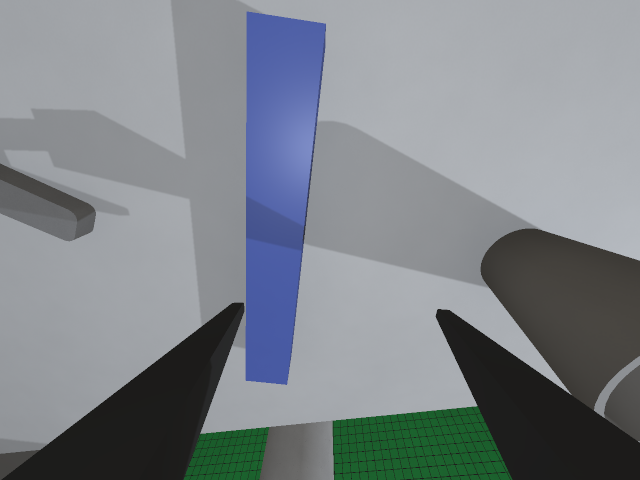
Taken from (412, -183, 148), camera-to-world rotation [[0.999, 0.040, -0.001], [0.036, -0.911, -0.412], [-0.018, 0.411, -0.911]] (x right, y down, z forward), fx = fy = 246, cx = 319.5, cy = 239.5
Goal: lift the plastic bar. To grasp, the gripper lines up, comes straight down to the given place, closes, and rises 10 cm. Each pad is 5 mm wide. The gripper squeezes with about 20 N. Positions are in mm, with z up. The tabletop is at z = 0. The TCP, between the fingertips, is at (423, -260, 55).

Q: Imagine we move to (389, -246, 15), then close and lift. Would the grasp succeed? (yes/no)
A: yes
